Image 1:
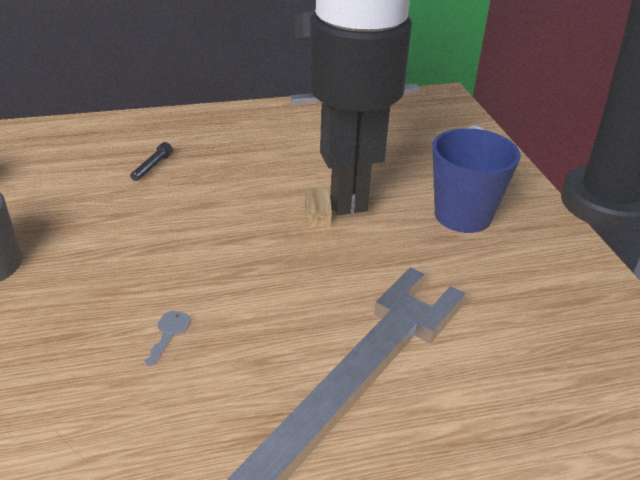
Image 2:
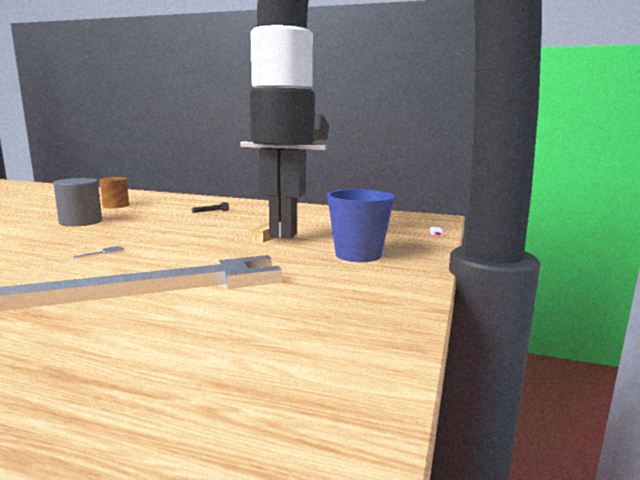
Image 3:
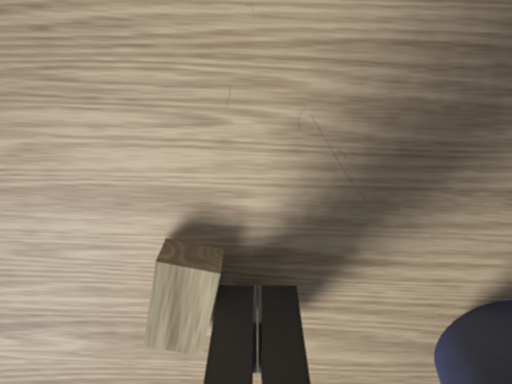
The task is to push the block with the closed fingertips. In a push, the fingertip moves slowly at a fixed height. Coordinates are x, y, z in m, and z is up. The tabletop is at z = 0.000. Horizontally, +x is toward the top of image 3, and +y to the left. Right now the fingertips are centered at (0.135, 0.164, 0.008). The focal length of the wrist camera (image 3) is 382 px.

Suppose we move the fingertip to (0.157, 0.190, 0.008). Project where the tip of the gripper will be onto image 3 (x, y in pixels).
(186, 261)

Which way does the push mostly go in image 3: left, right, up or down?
left

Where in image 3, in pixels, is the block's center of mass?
(183, 297)

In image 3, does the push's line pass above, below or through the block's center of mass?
Above it

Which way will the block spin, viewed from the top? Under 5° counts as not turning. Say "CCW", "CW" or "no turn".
CCW

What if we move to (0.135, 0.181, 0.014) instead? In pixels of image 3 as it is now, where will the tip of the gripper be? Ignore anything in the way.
(211, 320)
